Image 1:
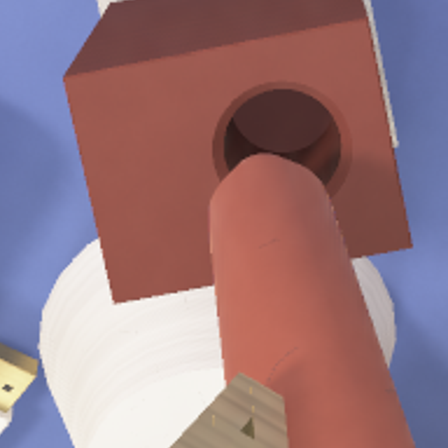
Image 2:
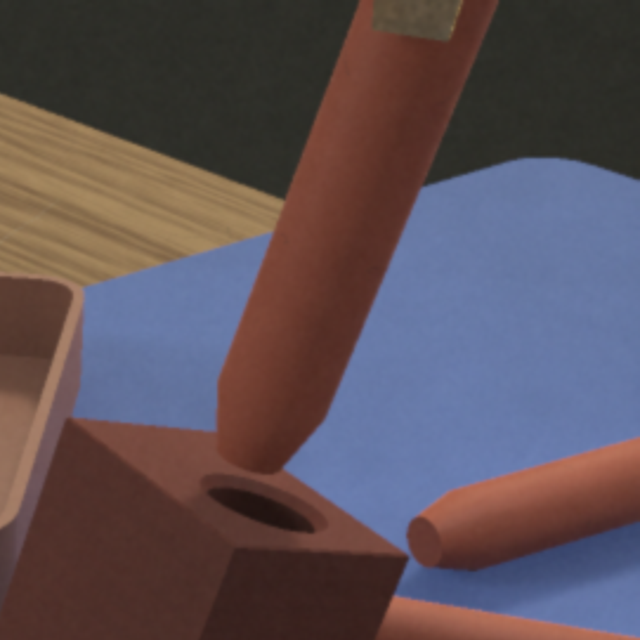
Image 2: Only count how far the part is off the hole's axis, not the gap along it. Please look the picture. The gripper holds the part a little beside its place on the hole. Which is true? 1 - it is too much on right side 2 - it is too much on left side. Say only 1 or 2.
2

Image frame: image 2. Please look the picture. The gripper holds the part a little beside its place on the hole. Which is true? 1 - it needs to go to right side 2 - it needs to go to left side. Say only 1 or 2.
1

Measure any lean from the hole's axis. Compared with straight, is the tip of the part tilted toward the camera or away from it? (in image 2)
The tip is tilted 7° away from the camera.

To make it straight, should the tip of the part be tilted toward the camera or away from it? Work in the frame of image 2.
The tip should be tilted 7° toward the camera.
